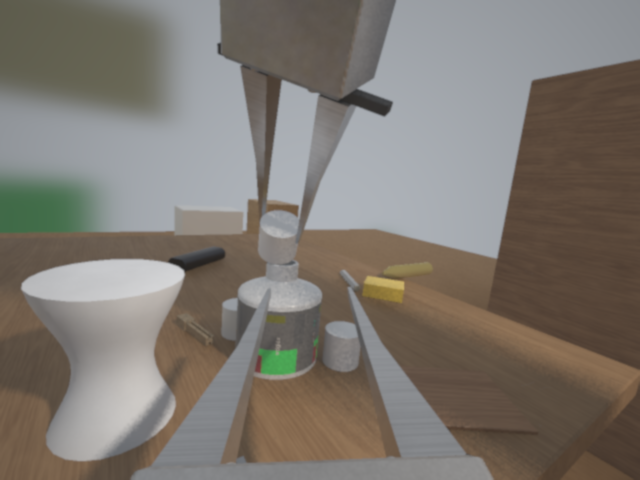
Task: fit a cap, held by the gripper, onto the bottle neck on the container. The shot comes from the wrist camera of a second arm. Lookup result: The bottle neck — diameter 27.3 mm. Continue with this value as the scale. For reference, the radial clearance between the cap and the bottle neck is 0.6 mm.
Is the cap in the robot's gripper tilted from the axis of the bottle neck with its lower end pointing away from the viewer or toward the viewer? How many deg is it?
33 degrees away

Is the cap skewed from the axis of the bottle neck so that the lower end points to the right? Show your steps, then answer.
Lower end at (277, 250)
30 mm back along its center line: (280, 224)
If it were straight, that would be at (279, 215)
The difference has a component of 1.9 px to the right
At about 1.23 px/mm, that's 1.9 / 1.23 = 1.5 mm
Its upper end leans asin(1.5 / 30) = 3° that way, so its lower end points to the left
=> no

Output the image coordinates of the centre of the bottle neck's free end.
(282, 262)

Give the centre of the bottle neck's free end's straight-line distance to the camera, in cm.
27.4 cm

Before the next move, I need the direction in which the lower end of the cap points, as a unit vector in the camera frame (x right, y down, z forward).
[-0.18, 0.71, 0.68]

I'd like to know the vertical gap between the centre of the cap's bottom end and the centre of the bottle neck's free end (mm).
9.4

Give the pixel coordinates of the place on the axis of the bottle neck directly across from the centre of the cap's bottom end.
(283, 251)

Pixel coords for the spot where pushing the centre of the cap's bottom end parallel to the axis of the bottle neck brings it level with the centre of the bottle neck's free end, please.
(276, 260)

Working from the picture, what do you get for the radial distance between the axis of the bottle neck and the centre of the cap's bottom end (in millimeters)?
5.9
